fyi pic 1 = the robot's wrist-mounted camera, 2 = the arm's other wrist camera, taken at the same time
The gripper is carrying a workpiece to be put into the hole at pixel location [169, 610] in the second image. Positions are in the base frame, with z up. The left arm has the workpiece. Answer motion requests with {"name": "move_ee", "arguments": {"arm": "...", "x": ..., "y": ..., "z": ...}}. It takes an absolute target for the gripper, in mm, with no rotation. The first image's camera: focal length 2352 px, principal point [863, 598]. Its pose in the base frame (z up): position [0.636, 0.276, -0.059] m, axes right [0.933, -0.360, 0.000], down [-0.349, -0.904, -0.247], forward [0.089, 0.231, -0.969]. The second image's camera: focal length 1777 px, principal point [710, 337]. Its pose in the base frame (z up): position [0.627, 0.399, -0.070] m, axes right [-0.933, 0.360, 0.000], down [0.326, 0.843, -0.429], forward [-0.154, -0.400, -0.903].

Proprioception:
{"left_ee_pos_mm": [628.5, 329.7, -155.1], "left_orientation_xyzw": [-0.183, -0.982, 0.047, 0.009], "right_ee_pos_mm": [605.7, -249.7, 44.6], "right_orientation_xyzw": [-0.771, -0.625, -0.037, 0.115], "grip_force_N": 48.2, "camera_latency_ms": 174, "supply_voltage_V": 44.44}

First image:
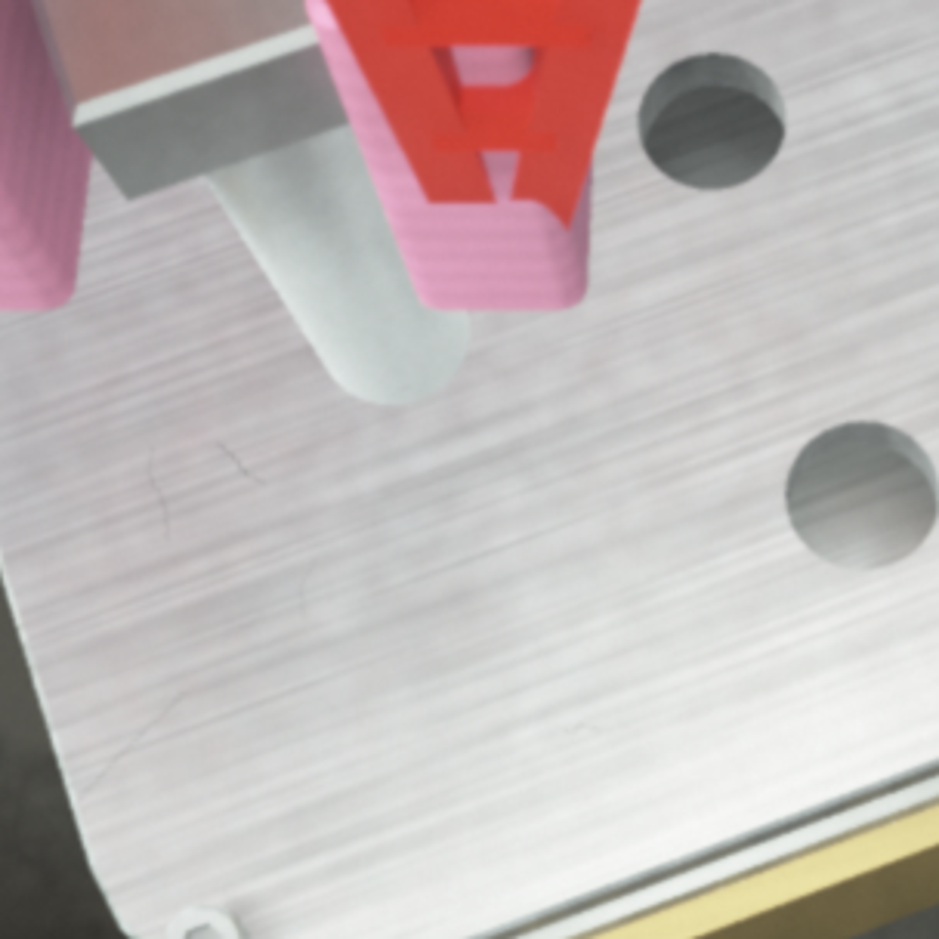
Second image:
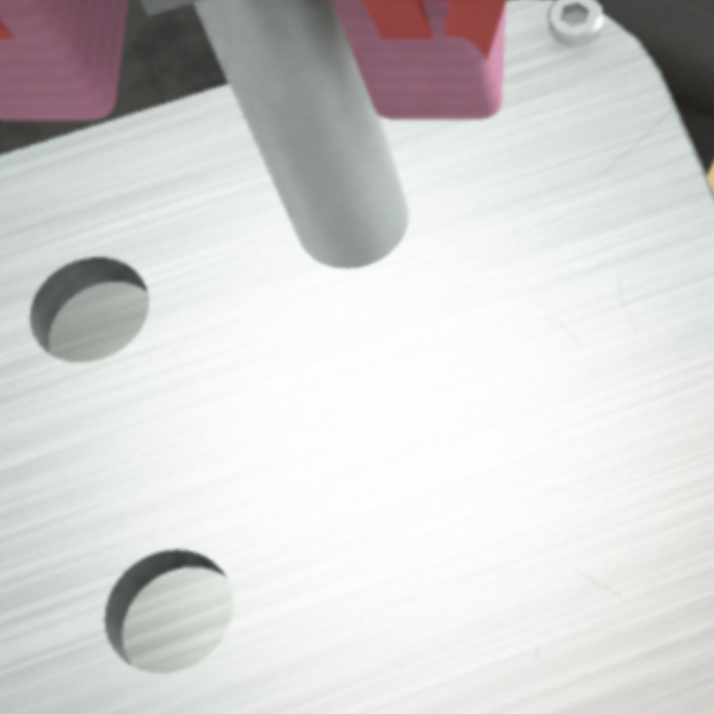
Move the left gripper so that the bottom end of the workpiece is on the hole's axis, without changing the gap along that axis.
{"name": "move_ee", "arguments": {"arm": "left", "x": 652.1, "y": 345.6, "z": -155.1}}
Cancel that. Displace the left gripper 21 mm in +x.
{"name": "move_ee", "arguments": {"arm": "left", "x": 649.5, "y": 329.7, "z": -155.1}}
